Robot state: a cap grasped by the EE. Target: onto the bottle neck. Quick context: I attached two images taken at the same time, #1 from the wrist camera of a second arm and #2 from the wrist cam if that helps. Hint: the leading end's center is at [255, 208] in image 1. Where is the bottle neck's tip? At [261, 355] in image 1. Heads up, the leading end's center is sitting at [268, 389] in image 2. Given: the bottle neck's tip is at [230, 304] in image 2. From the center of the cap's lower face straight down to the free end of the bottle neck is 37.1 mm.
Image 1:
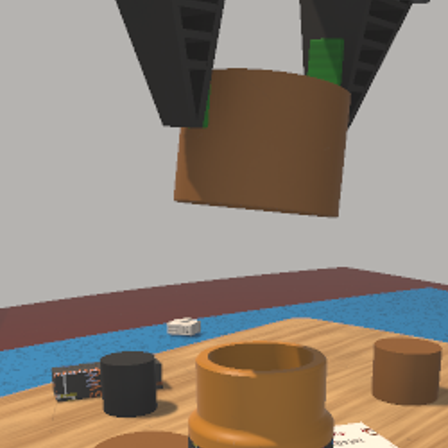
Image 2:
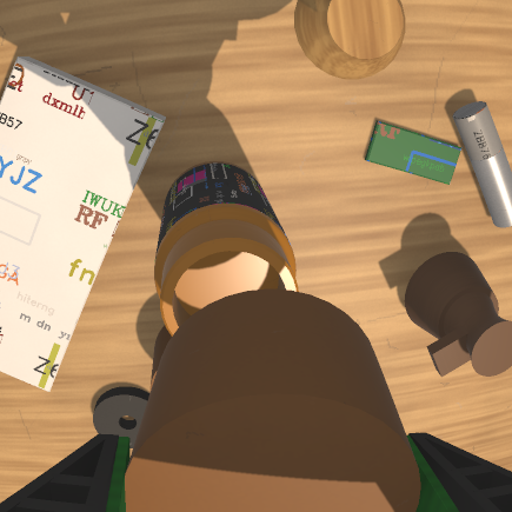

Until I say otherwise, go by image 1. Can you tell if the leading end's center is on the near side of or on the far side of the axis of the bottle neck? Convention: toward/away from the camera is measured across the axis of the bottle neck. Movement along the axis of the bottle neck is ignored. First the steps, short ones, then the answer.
Image 1: leading end at [255, 208], bottle neck at [261, 355]
Image 2: leading end at [268, 389], bottle neck at [230, 304]
Let g be the gap along the axis, d the offset away from image 1's camera, and s the offset to the right in image 1
s ≈ -1.4 mm
In image 1 it looks 34.7 mm out along the axis: 0.97 g + 0.26 d = 34.7
In image 2 it looks 4.3 mm across the axis (right is positive): -0.82 d - 0.58 s = 4.3
Solving: g = 36.9 mm, d = -4.3 mm
So: near side
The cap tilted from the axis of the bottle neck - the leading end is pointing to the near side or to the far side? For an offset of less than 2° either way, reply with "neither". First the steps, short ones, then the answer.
If it were straight, the cap would be seen about 88° from end-on
It's seen about 91° from end-on
Its rear end leans 91 - 88 = 3° to the far side, so its leading end points to the near side
So: near side
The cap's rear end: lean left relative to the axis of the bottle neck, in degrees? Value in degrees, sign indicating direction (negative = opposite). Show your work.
Leading end at [255, 208]
20 mm back along its center line: [264, 126]
If it were straight, that would be at [255, 125]
The difference has a component of 8.6 px right
At about 4.29 px/mm, that's 8.6 / 4.29 = 2.0 mm
Its rear end leans asin(2.0 / 20) = 6° that way, so its leading end points left
So: -6
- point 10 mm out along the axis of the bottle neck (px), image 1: [261, 316]
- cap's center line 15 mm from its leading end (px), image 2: [270, 443]
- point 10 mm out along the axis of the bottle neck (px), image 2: [233, 325]
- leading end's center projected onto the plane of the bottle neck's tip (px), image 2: [247, 296]
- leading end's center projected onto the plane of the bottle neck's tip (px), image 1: [255, 360]
